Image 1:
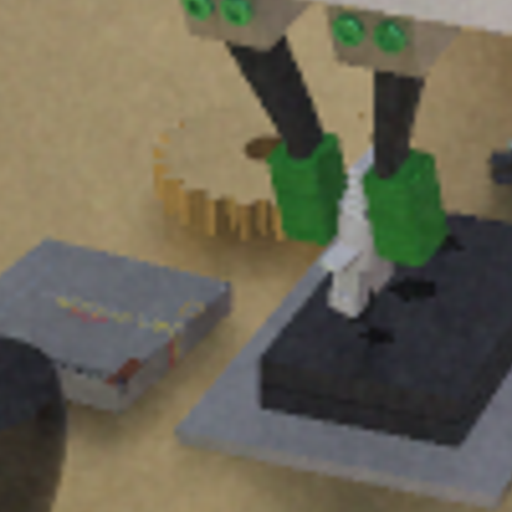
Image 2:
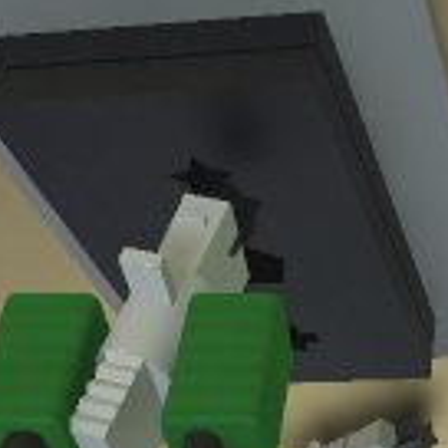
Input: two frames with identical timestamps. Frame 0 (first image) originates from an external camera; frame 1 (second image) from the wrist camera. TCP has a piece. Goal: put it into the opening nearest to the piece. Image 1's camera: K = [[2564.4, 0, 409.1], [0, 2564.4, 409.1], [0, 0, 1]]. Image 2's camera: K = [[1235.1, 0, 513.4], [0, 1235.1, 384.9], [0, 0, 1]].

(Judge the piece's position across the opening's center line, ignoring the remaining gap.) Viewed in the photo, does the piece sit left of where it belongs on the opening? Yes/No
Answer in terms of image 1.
Yes

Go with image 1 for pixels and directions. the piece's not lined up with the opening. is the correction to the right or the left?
to the right

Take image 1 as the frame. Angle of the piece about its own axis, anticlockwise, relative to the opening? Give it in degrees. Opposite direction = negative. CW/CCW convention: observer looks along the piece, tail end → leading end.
-8

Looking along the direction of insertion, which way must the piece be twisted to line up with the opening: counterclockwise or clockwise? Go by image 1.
counterclockwise

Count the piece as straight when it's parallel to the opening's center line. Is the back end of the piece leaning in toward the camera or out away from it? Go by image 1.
toward

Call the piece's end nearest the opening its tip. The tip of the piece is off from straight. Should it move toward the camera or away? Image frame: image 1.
toward

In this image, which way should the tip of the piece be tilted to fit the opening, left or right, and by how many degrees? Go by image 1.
Right, 7 degrees

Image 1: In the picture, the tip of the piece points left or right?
left

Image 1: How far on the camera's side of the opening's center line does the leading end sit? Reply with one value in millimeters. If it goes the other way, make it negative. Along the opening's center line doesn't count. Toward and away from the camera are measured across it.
-2.0

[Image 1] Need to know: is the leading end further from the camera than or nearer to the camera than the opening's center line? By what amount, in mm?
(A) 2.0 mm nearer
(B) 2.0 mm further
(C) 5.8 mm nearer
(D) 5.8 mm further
B

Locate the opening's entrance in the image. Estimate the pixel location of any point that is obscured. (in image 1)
x=378, y=335

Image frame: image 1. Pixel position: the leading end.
x=356, y=315

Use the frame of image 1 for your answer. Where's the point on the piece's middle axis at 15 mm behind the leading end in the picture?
x=364, y=256

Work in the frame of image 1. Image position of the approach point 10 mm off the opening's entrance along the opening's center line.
x=377, y=291

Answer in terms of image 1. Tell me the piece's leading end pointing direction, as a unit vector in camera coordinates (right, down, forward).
[-0.11, 0.72, 0.68]

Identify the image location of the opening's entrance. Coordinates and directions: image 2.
x=205, y=180

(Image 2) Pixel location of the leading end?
x=235, y=202

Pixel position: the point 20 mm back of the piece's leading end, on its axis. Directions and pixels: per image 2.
x=173, y=325

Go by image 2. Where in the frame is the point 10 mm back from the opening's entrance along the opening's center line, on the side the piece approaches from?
x=191, y=244

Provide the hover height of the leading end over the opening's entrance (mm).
3.6

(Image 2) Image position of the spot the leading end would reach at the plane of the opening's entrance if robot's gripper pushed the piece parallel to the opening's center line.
x=240, y=180

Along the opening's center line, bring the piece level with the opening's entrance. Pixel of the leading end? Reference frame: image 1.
x=357, y=330
